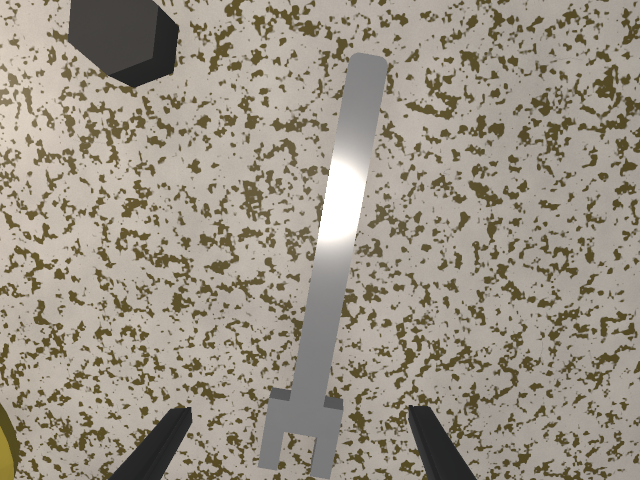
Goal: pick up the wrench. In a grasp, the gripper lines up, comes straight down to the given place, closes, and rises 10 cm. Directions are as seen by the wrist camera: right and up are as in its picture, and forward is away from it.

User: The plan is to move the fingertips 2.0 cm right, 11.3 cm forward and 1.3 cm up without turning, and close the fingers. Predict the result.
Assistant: It's held firmly, and lifts cleanly.

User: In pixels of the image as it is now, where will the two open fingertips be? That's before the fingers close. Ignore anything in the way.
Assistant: (287, 308) and (398, 306)

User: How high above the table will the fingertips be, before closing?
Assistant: 0.7 cm
